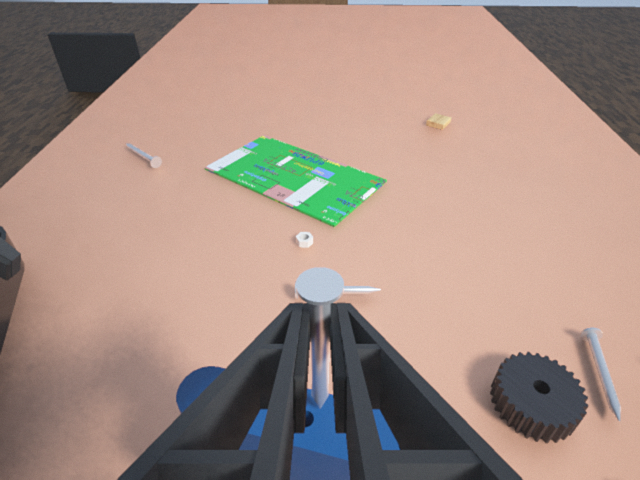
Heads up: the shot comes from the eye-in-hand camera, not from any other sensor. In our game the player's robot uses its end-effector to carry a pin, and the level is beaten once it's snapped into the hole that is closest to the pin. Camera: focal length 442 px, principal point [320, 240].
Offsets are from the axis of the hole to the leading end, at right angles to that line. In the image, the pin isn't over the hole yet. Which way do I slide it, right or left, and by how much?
Left, 4.1 mm

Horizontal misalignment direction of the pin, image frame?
right

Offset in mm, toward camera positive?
-2.5 mm

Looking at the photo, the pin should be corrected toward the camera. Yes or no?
Yes
